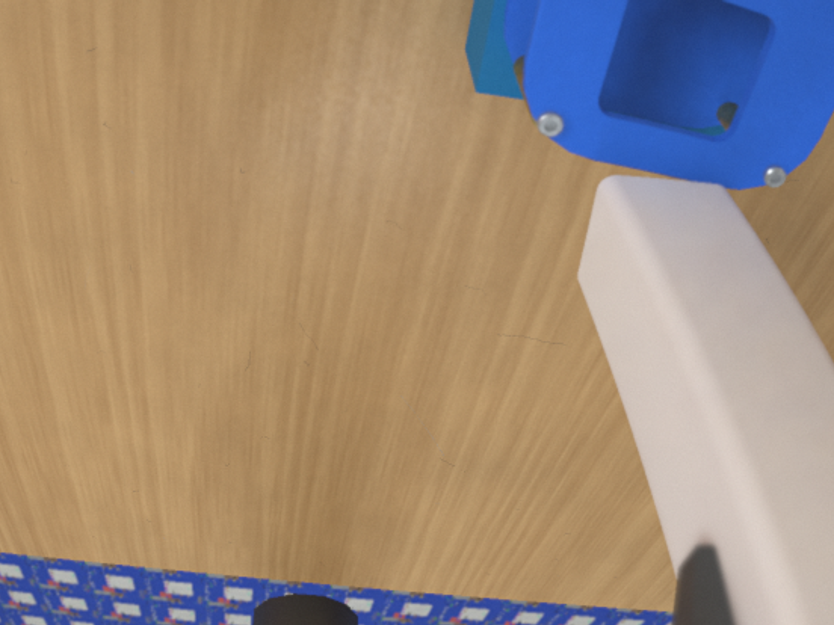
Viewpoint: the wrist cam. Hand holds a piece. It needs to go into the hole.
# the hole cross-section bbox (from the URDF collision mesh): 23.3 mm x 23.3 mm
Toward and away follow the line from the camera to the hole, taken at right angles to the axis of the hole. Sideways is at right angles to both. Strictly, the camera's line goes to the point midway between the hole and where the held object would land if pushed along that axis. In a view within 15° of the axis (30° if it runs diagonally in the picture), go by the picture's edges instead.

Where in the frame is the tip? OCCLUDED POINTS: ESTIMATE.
[650, 233]
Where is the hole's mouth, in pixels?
[687, 65]
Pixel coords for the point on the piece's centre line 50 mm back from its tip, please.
[762, 475]
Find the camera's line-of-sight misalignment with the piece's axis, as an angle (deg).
40.8 deg
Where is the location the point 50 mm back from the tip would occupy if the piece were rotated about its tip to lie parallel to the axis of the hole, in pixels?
[739, 474]
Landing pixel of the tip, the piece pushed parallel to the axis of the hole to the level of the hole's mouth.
[646, 223]
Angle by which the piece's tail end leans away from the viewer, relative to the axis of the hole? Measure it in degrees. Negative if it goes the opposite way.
+2.6
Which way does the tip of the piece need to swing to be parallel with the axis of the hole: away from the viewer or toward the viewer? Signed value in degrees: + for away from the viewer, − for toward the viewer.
+2.6
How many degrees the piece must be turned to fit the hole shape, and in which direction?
5.9° clockwise
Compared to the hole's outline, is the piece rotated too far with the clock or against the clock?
against
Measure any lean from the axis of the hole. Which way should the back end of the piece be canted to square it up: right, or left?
It should be canted left.
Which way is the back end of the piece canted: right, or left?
It's canted right.
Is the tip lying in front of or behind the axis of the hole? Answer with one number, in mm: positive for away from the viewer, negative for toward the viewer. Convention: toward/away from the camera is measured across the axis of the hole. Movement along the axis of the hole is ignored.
+23.2
